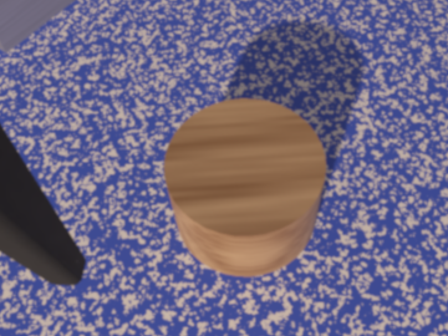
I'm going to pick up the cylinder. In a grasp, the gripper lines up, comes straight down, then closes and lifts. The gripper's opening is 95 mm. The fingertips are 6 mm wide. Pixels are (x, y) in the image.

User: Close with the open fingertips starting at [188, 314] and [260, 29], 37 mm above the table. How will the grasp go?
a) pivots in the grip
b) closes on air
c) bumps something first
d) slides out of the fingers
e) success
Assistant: b
